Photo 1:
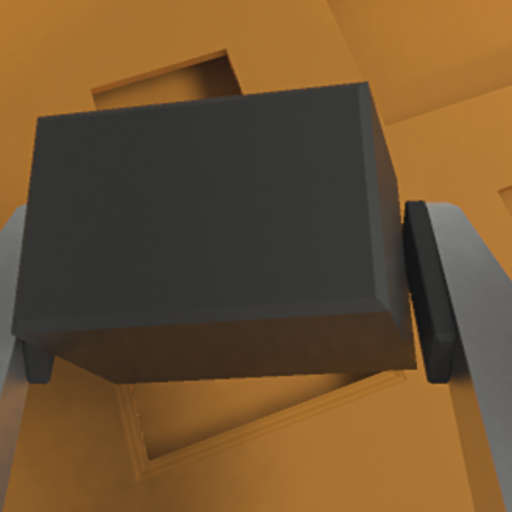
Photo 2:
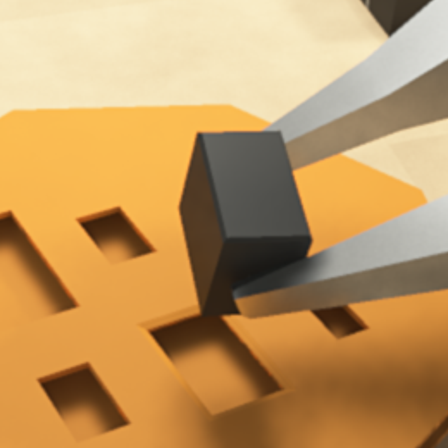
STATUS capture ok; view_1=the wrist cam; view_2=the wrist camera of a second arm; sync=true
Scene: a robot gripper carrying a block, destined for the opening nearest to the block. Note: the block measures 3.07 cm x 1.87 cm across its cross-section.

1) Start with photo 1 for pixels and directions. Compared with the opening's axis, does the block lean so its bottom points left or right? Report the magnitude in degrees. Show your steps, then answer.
Bottom at (261, 281)
20 mm back along its center line: (213, 225)
If it were straight, that would be at (264, 209)
The difference has a component of 50.9 px left
At about 11.21 px/mm, that's 50.9 / 11.21 = 4.5 mm
Its back end leans asin(4.5 / 20) = 13° that way, so its bottom points right
Answer: Right, 13°
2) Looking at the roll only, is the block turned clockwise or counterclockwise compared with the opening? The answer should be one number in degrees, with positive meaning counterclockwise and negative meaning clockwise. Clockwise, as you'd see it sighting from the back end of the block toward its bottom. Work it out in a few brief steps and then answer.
Across its bottom, its midline runs from (131, 290) to (399, 271)
Matched to the opening, that would run from (136, 335) to (387, 226)
So it's rolled about 19° clockwise
Answer: -19
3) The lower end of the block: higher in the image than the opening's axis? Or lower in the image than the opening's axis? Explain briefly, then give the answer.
Bottom at (261, 281), opening at (244, 334)
Gap along the axis ≈ 27.3 mm
Pushed straight in, it lands at (259, 349)
Its miss has a component of 14.7 px down in the image
Scale that way ≈ 8.26 px/mm
Offset = 14.7 / 8.26 = 1.8 mm
Answer: Lower
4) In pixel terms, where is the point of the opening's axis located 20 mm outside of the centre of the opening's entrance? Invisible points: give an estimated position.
(244, 285)
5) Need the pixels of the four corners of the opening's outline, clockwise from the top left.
(109, 301), (328, 226), (386, 369), (147, 460)
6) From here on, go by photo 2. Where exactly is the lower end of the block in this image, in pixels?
(229, 261)
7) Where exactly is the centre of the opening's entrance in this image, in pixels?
(214, 355)
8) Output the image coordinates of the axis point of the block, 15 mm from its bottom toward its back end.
(242, 218)
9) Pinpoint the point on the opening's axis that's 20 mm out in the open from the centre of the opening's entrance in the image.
(220, 292)
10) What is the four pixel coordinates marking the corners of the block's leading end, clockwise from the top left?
(181, 212), (253, 211), (279, 313), (203, 315)
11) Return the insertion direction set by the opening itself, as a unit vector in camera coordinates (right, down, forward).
[0.00, 0.79, 0.62]
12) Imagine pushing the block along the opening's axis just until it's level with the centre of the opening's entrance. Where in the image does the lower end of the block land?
(219, 350)
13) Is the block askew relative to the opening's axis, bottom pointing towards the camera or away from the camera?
Away
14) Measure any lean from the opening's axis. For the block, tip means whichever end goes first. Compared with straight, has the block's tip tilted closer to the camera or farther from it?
Farther from the camera.
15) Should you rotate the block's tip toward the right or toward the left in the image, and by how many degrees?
Toward the right, 7°
